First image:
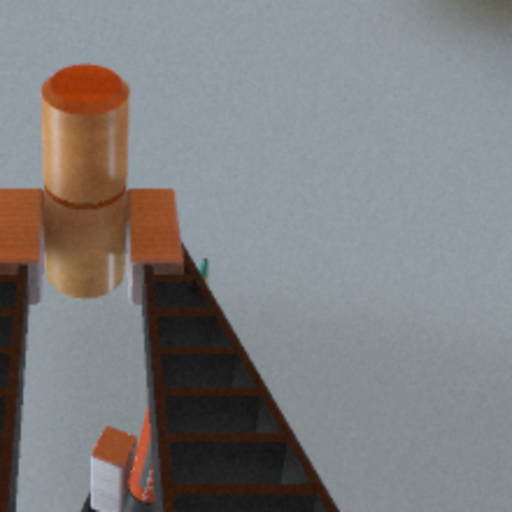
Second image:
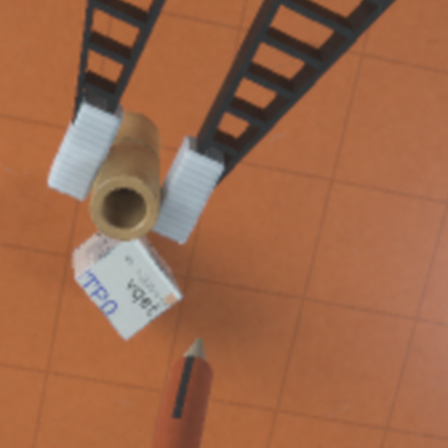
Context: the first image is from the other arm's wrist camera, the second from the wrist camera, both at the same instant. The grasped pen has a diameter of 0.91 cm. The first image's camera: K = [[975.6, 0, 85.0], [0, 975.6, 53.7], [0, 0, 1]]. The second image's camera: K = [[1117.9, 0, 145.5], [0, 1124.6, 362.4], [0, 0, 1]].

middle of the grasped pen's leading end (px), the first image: (205, 259)
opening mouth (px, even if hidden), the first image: (85, 271)
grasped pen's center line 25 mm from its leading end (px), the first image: (184, 341)
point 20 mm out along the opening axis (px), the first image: (85, 343)
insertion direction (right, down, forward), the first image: [0.00, -0.86, -0.51]
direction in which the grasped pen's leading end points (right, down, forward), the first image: [0.14, -0.86, -0.50]
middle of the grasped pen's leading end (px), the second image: (199, 339)
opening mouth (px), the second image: (124, 209)
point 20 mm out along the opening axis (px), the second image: (120, 249)
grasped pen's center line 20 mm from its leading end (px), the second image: (190, 382)
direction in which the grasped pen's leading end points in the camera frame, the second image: [0.14, -0.47, 0.87]
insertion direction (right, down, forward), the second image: [0.02, -0.52, 0.85]
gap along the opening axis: 11.9 mm
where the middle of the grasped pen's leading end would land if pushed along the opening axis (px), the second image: (198, 313)
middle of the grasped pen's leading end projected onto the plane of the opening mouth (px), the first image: (209, 217)
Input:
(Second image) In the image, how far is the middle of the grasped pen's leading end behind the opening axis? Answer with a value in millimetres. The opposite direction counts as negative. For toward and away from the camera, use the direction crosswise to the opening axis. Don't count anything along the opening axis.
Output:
25.8
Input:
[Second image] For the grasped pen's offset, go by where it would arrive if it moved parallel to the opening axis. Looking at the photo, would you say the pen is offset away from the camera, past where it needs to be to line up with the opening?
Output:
Yes
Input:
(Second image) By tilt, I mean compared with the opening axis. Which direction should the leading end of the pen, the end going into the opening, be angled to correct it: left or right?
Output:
left
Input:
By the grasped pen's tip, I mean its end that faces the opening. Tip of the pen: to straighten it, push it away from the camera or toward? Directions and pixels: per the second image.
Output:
Toward
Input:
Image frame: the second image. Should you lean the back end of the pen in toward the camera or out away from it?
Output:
away
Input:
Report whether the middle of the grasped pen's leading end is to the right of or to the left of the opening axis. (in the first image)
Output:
right
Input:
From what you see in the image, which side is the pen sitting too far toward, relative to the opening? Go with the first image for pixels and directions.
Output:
The right
